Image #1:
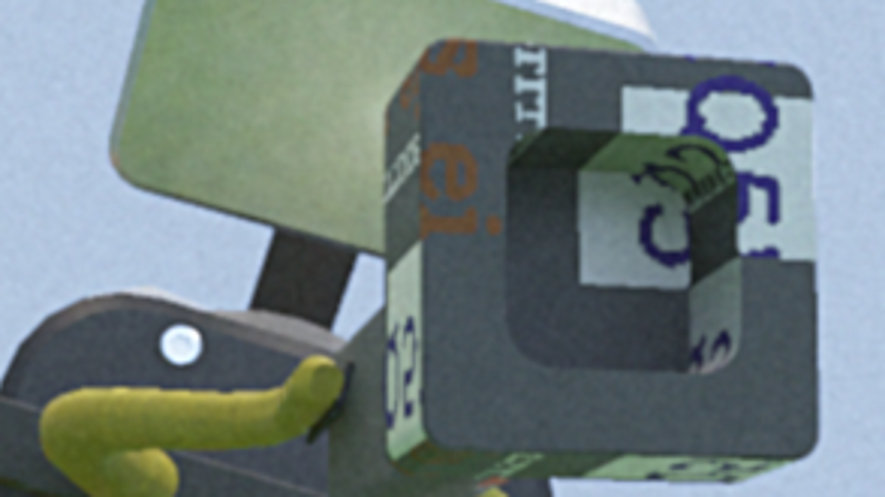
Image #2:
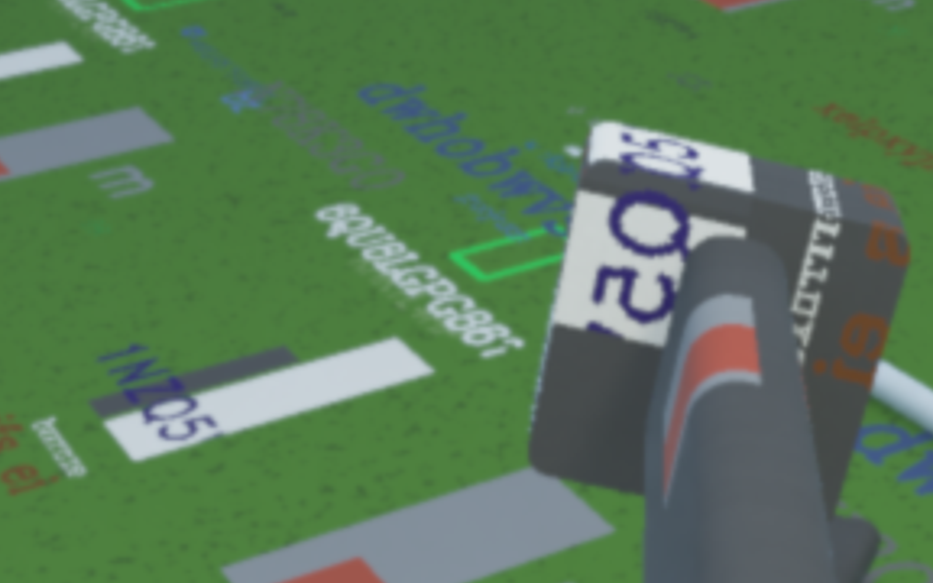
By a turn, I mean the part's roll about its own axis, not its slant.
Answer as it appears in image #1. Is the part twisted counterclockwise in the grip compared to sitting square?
Yes
